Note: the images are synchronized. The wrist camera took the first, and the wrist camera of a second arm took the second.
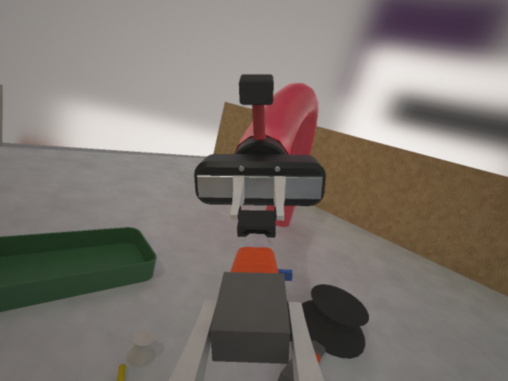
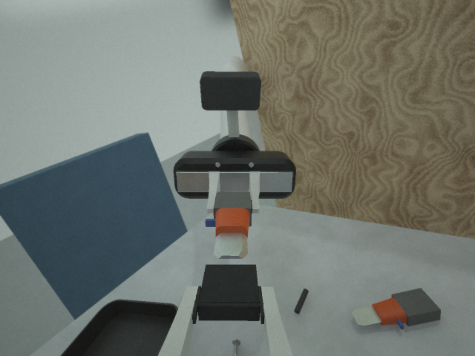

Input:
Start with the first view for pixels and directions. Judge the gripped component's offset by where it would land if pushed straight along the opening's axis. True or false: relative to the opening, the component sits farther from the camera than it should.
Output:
False
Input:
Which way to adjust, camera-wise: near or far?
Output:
Far.
